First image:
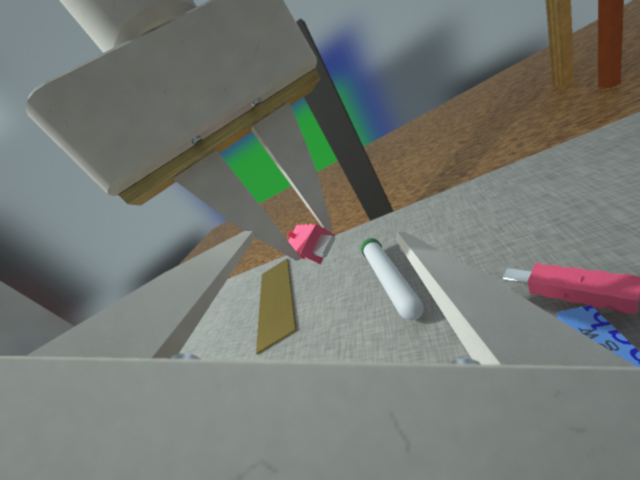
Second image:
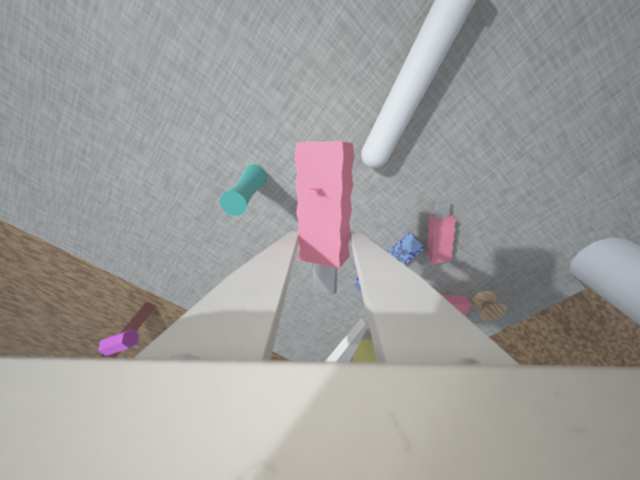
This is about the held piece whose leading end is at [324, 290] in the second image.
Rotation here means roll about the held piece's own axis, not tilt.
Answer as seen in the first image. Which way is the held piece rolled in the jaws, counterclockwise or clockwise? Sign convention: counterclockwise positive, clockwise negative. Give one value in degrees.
23
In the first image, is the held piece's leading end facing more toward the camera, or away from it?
Toward
